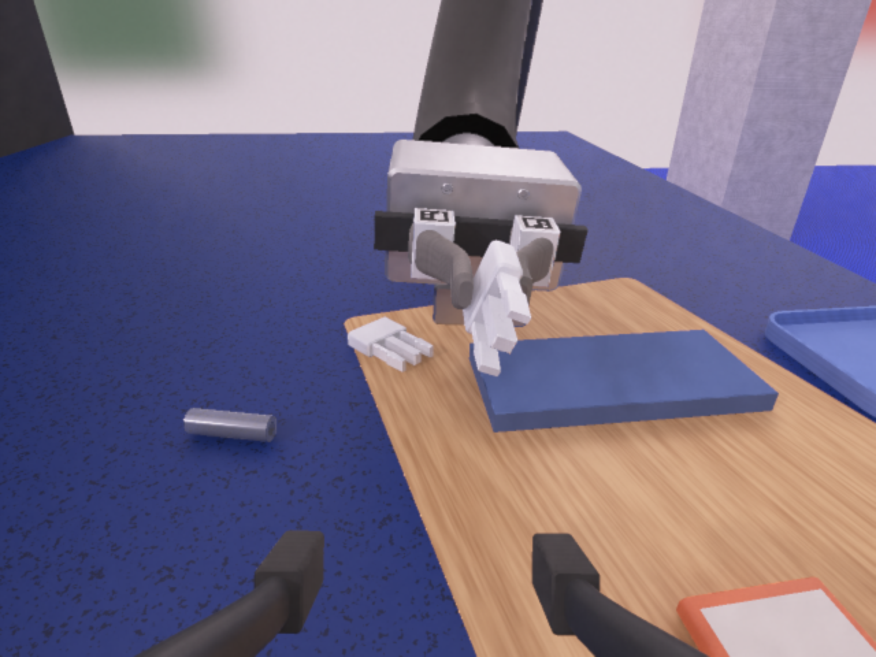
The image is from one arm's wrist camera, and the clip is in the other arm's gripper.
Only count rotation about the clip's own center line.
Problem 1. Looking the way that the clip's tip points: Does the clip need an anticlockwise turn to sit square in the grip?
No
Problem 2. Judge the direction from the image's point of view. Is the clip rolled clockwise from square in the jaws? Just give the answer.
Yes
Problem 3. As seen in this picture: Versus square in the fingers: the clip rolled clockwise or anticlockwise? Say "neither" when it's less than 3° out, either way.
Clockwise
